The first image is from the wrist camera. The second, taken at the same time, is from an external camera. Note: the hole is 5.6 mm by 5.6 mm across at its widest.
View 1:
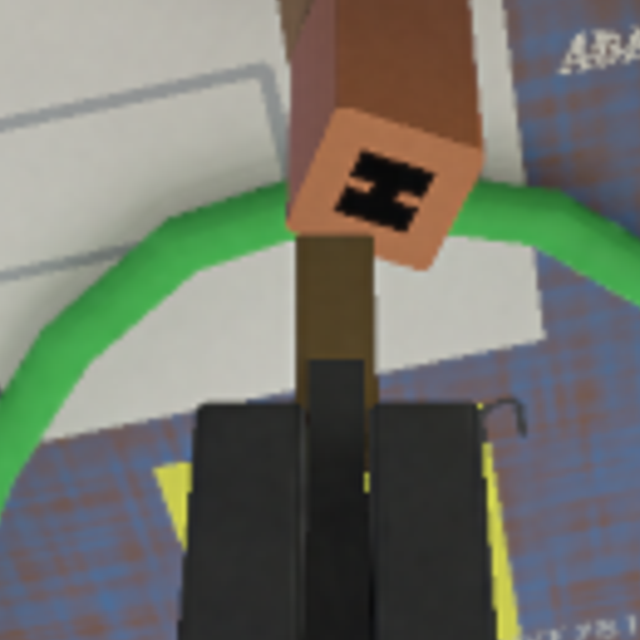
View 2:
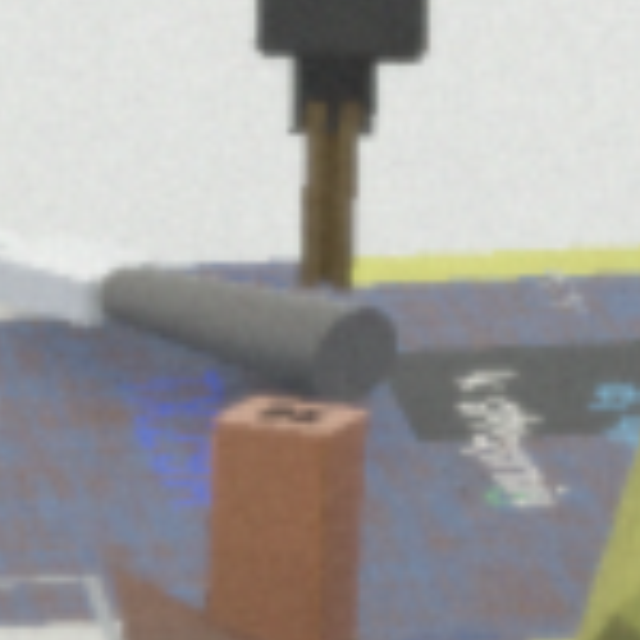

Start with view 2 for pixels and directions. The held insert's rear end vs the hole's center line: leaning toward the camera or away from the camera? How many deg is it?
Toward, 0.2 degrees

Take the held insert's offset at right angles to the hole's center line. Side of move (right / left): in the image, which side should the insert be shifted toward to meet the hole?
Left

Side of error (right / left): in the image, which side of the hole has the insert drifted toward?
Right
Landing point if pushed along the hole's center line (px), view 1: (334, 161)
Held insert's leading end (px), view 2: (325, 284)
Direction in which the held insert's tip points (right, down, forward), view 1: [-0.01, -0.72, 0.69]
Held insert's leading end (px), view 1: (335, 263)
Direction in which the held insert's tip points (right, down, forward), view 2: [-0.05, 0.96, 0.29]

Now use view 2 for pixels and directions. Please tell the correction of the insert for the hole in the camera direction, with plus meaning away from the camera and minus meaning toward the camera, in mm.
-3.4 mm
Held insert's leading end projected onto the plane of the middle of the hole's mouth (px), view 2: (319, 408)
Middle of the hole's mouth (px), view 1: (384, 192)

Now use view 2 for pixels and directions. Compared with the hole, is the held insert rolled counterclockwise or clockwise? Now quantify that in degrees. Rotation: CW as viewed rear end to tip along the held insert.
Counterclockwise, 20.5 degrees

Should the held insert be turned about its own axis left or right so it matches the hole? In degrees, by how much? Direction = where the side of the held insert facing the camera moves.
Left, 20.5 degrees
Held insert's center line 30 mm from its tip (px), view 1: (337, 611)

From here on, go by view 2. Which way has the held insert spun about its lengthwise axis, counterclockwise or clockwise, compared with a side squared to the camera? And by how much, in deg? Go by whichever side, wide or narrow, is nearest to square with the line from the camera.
Hard to tell from this view: probably between 15.0 degrees clockwise and 39.0 degrees counterclockwise. I'd look again from closer, or from another side.

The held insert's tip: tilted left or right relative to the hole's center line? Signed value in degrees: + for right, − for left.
0.1
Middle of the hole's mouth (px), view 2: (290, 414)
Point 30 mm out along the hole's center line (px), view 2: (305, 81)
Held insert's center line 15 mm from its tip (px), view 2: (332, 118)
